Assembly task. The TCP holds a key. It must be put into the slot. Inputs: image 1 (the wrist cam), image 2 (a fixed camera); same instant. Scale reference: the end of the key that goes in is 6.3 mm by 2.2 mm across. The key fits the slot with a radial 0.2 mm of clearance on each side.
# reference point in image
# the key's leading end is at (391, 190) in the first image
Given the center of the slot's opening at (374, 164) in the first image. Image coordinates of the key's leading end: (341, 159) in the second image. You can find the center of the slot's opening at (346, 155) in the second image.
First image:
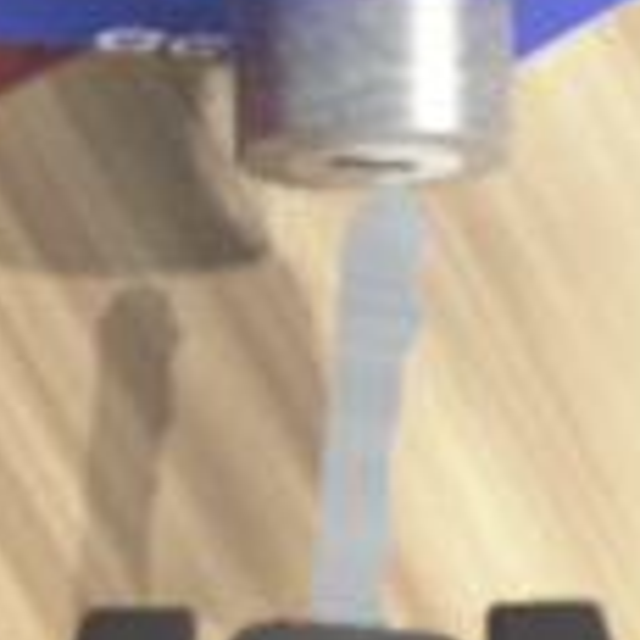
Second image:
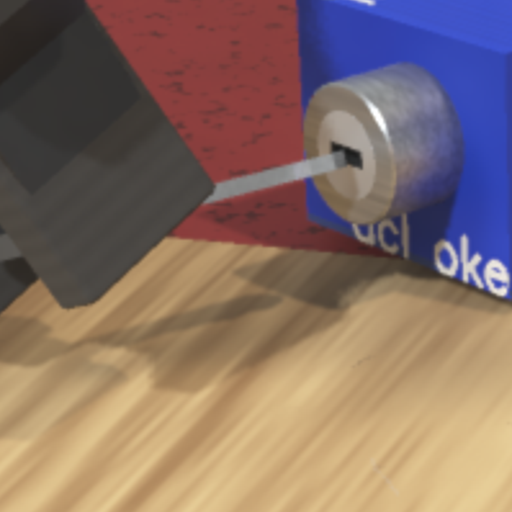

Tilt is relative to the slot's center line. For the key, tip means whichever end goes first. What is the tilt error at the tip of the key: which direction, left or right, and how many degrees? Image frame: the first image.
Right, 6°
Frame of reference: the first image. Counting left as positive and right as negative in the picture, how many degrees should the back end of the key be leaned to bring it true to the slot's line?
-6°
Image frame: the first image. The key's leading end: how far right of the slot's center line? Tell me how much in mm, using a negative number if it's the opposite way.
+1.2
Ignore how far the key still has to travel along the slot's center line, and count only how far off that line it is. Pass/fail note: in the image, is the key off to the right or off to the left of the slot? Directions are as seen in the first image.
Off to the right
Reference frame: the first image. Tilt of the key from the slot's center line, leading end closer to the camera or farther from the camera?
farther
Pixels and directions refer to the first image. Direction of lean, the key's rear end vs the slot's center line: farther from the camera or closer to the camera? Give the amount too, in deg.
closer, 2°
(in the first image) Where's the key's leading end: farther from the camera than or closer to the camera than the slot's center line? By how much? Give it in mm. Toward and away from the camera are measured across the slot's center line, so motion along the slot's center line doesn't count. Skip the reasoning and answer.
farther, 0.4 mm
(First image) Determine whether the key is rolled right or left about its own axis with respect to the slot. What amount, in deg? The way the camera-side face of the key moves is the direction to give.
left, 22°
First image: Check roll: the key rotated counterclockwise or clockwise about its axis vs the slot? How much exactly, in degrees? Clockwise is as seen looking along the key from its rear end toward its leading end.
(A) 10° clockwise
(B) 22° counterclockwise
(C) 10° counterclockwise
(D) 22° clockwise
B
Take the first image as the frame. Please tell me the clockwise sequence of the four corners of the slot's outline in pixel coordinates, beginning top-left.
(323, 165), (336, 157), (425, 163), (411, 170)
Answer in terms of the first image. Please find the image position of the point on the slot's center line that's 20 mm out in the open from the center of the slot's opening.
(380, 446)
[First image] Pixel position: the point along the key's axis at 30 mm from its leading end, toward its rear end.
(356, 614)
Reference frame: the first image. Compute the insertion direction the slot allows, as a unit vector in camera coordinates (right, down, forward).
[-0.01, -1.00, 0.08]
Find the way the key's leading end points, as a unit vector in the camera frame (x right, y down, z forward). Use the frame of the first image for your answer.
[0.09, -0.99, 0.11]
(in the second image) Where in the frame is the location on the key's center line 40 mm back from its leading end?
(78, 228)
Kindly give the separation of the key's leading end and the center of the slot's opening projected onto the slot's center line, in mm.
1.9 mm
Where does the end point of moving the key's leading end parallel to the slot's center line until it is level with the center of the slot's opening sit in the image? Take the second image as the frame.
(352, 156)
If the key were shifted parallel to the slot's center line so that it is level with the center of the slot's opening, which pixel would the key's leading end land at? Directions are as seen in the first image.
(391, 164)
